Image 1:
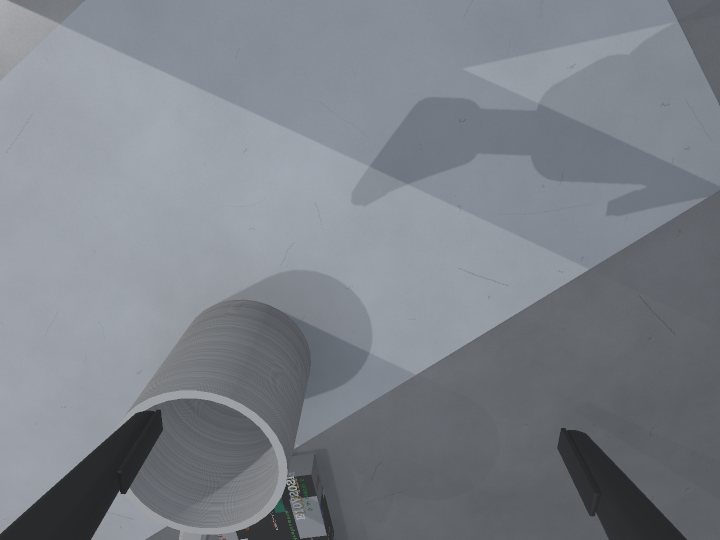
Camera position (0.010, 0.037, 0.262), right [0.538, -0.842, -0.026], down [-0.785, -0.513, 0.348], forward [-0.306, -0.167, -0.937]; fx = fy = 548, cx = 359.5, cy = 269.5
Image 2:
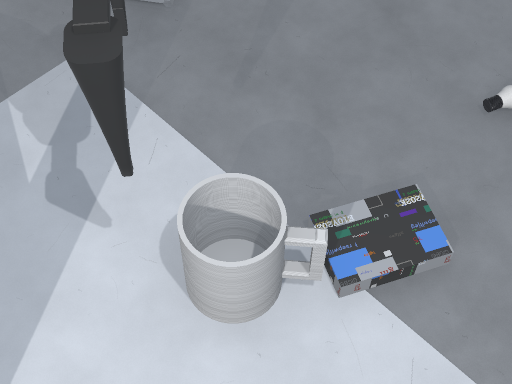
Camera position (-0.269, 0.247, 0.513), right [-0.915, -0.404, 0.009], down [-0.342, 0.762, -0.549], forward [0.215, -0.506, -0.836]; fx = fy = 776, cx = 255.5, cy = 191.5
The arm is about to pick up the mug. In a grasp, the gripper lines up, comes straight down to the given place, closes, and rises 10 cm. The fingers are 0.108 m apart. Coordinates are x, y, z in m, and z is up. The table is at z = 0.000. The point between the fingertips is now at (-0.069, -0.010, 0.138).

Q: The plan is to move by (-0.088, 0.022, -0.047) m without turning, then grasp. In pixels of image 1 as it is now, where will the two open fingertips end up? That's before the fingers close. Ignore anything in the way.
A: (59, 477) and (331, 490)

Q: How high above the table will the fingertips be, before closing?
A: 0.091 m

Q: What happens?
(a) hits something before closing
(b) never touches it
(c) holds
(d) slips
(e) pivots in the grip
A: b
